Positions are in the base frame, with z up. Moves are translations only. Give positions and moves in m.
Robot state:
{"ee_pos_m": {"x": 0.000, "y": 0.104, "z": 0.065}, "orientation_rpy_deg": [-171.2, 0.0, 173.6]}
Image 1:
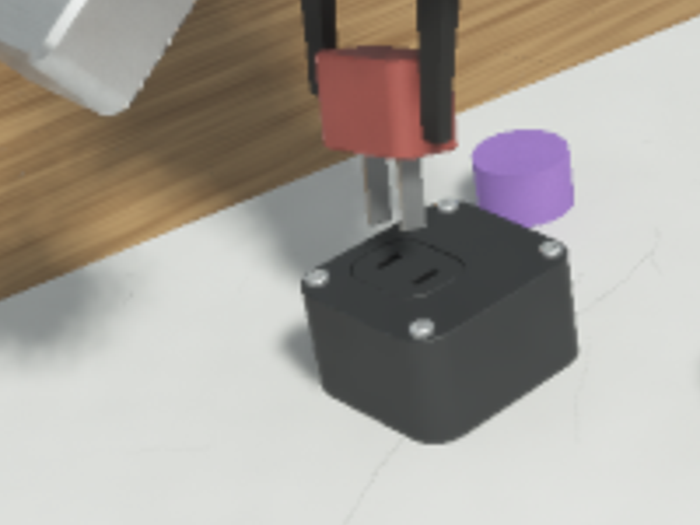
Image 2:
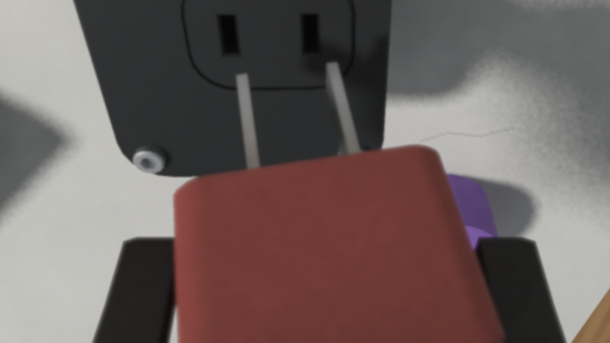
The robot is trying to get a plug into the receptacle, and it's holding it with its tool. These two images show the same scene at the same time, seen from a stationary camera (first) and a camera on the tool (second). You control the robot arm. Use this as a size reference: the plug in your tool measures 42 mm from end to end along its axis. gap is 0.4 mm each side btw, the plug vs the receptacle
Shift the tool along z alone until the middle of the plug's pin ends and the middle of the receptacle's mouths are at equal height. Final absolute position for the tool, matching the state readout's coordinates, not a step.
{"x": 0.000, "y": 0.104, "z": 0.055}
